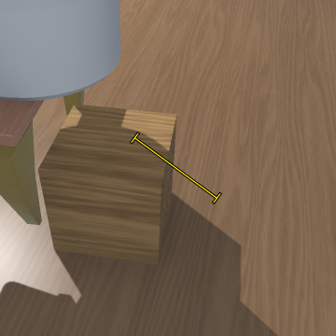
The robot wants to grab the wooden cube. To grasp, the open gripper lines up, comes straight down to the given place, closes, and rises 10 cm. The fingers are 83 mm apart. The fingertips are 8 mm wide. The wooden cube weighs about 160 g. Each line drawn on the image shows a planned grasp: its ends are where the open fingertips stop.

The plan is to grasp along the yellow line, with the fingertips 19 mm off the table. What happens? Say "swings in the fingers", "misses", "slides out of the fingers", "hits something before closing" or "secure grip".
slides out of the fingers
